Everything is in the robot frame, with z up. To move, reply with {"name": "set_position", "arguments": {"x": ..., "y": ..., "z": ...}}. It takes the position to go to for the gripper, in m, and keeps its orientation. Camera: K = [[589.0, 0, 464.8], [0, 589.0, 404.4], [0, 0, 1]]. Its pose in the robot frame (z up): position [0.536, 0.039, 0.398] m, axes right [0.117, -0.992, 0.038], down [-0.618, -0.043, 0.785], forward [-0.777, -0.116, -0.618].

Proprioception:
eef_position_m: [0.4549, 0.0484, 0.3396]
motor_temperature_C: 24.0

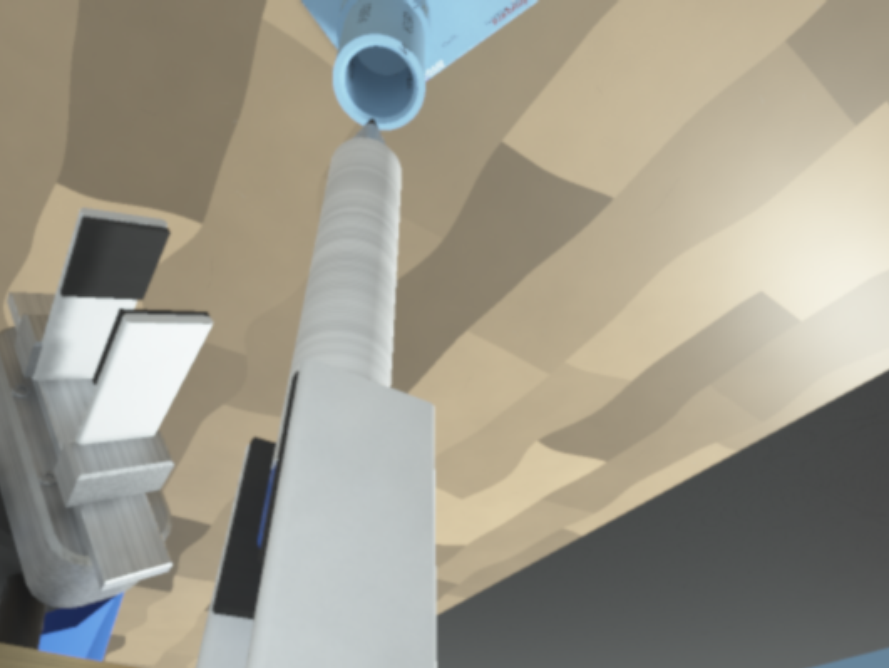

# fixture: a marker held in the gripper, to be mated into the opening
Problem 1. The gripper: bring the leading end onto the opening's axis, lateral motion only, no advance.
{"name": "set_position", "arguments": {"x": 0.4552, "y": 0.0476, "z": 0.3396}}
